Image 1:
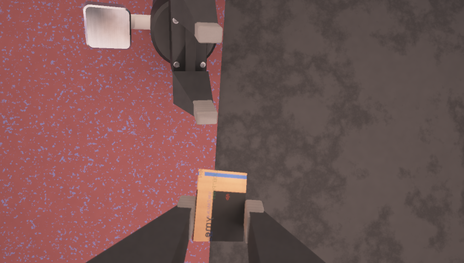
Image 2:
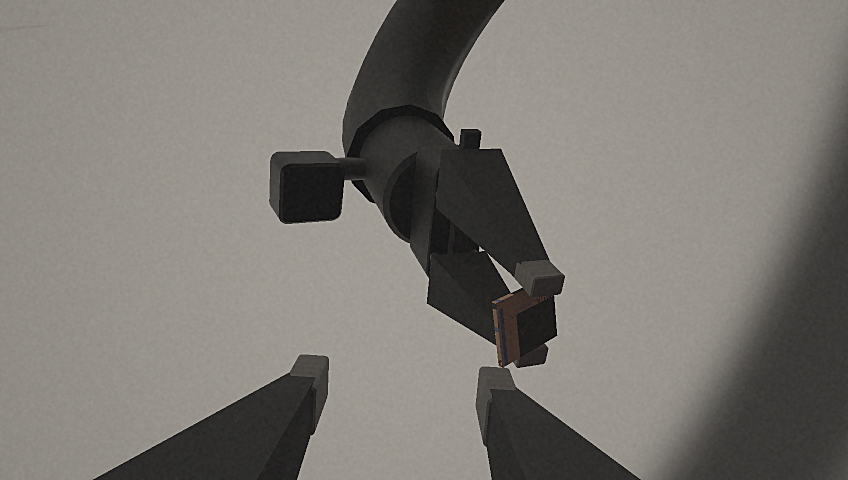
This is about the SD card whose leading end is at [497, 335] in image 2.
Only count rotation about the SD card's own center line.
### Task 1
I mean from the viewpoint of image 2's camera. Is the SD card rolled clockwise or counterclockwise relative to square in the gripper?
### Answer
Counterclockwise

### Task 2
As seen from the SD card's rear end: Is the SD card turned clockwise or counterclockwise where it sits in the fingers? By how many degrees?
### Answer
18° clockwise

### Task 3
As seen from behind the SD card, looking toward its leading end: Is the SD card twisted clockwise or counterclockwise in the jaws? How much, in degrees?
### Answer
18° clockwise
